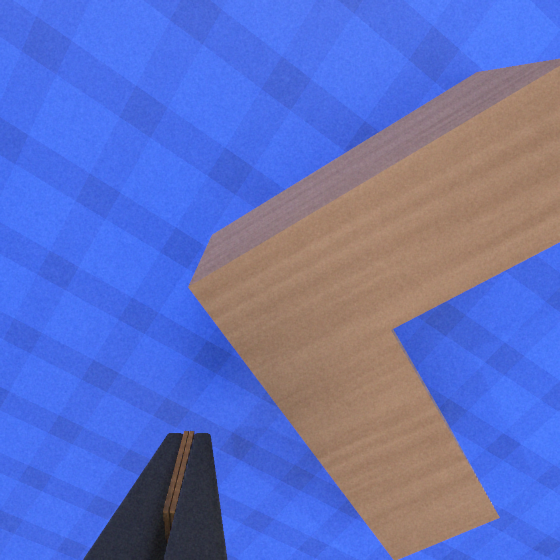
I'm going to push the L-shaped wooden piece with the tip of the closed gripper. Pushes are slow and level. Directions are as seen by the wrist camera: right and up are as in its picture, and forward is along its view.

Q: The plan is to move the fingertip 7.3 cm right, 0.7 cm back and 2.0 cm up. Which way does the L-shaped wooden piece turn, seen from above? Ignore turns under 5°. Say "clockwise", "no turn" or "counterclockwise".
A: counterclockwise

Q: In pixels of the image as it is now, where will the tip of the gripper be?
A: (479, 377)

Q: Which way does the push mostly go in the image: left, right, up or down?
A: right

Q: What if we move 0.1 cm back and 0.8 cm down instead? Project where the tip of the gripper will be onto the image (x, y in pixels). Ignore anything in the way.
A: (189, 479)

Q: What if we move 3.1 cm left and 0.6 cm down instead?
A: (73, 470)
